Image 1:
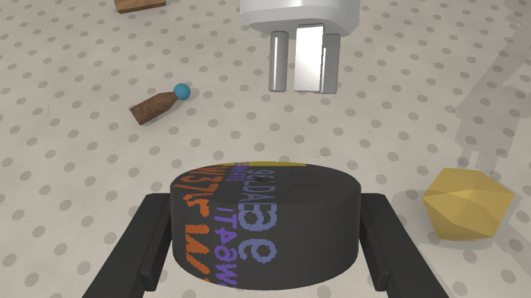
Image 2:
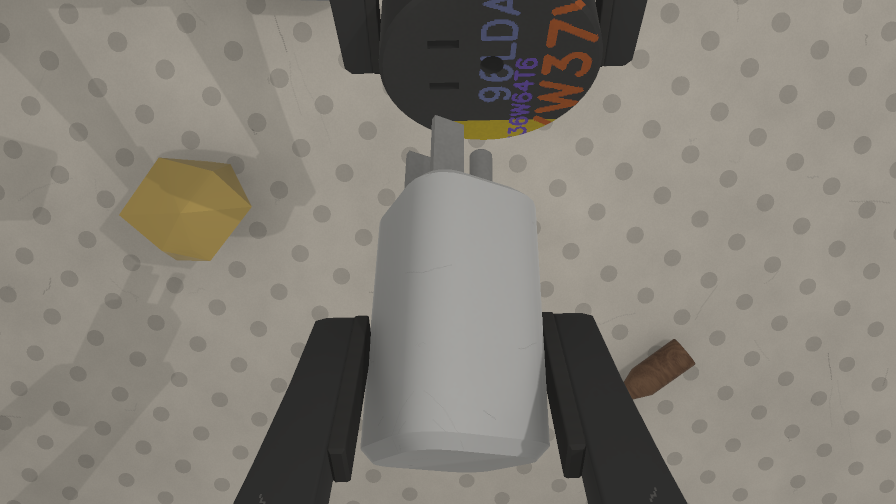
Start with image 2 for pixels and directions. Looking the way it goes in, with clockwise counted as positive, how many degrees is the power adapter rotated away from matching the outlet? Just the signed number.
+28

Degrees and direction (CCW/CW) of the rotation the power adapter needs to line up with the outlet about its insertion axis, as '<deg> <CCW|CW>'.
28 CCW

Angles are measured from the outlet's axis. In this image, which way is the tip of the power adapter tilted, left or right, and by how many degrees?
Right, 2 degrees

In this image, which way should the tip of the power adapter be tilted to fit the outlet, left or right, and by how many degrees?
Left, 2 degrees

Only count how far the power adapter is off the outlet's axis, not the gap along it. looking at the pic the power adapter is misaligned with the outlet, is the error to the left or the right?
to the left

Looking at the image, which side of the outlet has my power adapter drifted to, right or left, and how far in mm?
Left, 2.7 mm

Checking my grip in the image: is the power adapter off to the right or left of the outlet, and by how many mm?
Left, 2.7 mm

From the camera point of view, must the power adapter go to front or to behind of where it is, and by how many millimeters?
To behind, 0.8 mm

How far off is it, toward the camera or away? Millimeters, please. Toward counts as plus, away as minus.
+0.8 mm

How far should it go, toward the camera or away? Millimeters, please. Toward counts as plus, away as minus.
-0.8 mm
